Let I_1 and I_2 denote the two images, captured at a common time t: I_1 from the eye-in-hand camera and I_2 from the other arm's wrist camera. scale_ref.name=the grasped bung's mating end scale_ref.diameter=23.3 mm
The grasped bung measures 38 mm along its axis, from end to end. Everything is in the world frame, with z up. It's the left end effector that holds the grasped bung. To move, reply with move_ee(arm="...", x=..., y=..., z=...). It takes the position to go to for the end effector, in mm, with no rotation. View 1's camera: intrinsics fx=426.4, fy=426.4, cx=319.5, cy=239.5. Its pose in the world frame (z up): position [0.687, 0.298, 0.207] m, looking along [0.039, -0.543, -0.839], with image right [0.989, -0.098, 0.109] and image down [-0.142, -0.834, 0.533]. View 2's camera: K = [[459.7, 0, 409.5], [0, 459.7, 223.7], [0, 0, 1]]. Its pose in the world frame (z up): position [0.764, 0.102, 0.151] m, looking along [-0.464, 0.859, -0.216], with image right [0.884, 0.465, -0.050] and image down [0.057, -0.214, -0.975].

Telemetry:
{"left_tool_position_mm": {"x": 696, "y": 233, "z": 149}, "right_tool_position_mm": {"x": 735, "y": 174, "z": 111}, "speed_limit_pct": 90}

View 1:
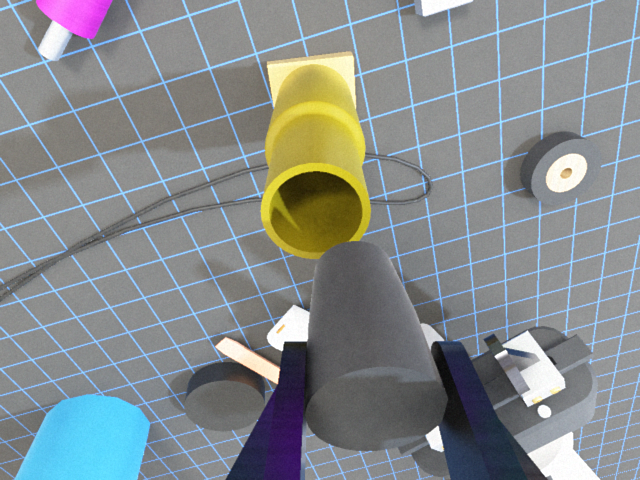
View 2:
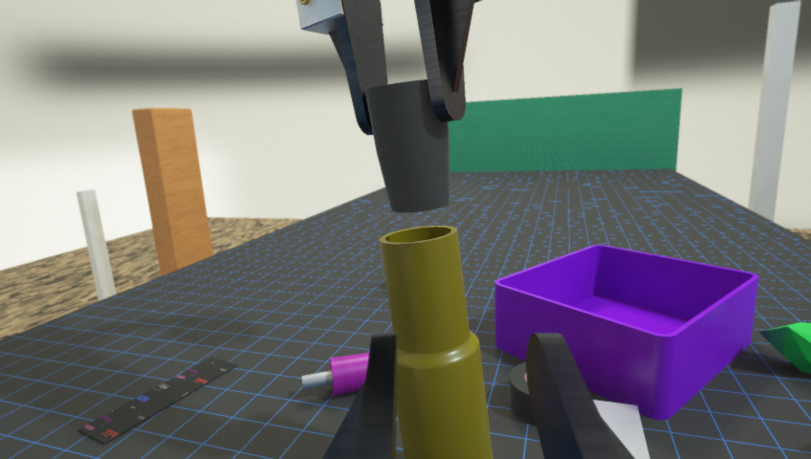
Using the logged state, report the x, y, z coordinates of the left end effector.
{"x": 696, "y": 233, "z": 149}
